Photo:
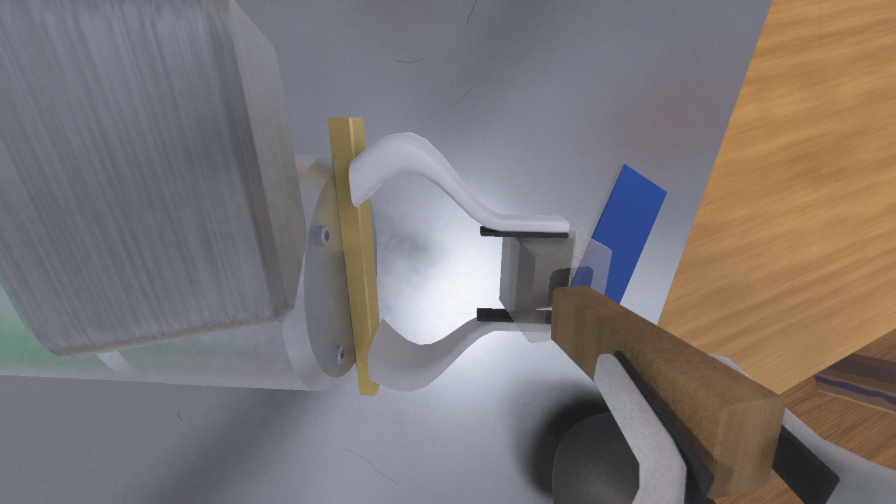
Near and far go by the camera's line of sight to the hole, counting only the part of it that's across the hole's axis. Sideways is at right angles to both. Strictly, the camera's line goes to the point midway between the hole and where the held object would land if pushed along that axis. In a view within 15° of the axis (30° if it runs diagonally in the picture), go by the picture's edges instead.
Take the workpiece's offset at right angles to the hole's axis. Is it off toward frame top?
No
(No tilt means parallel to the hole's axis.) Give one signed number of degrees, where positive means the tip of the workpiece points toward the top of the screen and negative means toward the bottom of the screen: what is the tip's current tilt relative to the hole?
-5
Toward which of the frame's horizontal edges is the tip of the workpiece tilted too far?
Toward the bottom edge
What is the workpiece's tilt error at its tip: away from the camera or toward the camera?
The tip is off by 7° away from the camera.
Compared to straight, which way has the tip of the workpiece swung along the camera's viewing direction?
Away from the camera
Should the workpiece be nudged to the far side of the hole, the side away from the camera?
No
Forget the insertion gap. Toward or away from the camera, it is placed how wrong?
Too far away from the camera
